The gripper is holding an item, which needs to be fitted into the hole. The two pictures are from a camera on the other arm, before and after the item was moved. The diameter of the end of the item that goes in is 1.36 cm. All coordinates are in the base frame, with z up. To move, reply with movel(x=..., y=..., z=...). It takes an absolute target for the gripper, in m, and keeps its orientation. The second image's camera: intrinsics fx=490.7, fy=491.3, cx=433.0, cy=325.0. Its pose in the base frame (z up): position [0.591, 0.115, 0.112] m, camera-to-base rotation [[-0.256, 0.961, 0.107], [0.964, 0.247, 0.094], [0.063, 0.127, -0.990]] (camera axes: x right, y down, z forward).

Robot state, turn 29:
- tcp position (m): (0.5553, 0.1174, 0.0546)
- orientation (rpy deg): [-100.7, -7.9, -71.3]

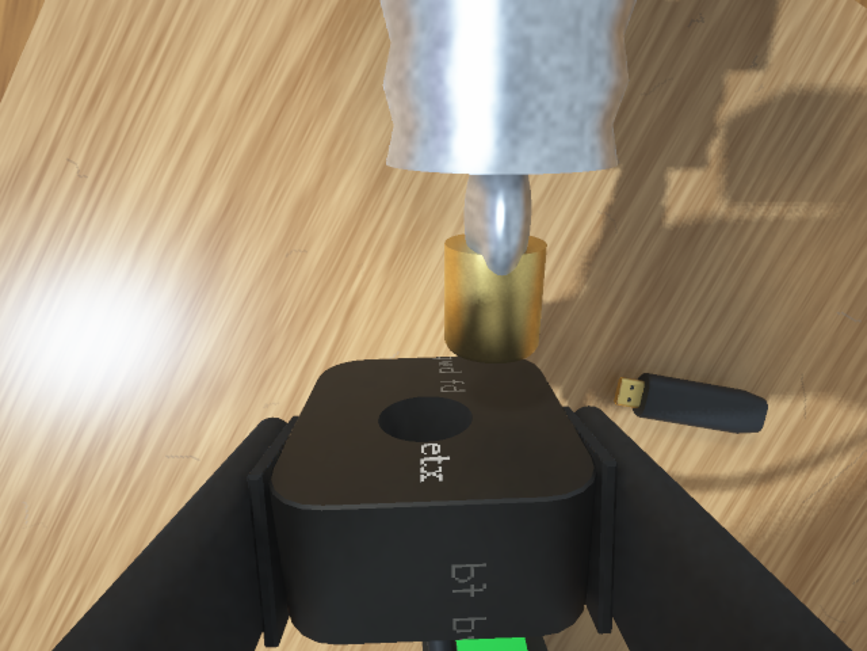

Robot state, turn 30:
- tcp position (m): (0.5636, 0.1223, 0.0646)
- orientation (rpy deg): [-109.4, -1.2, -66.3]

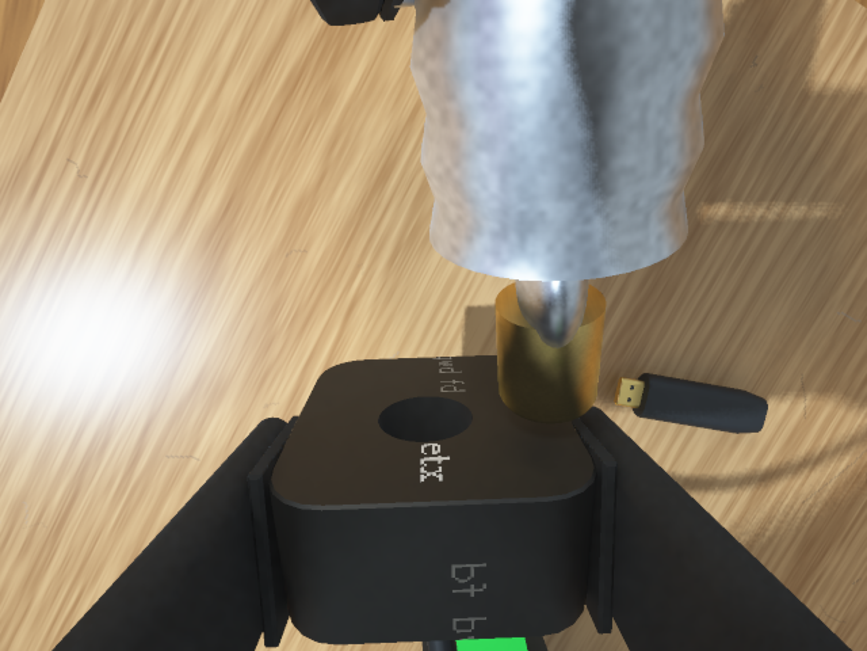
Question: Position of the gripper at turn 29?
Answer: (0.5553, 0.1174, 0.0546)
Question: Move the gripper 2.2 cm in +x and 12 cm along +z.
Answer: movel(x=0.5856, y=0.1223, z=0.1846)
